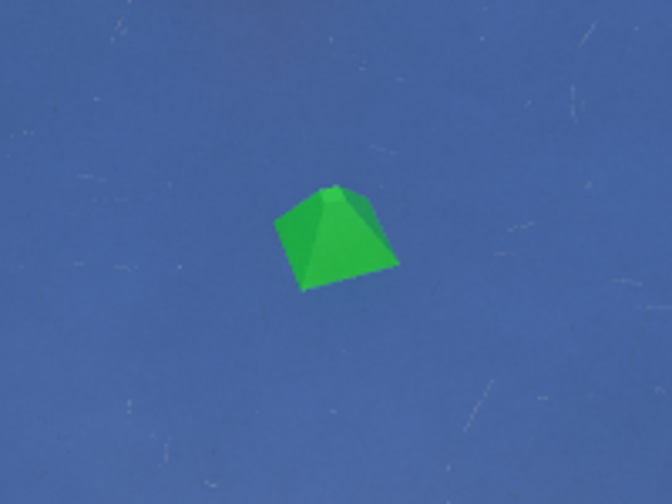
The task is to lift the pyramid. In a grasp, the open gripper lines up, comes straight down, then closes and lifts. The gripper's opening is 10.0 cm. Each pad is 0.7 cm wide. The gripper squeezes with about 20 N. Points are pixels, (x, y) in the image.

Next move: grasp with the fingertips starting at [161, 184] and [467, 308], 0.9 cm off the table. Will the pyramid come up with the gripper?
No.
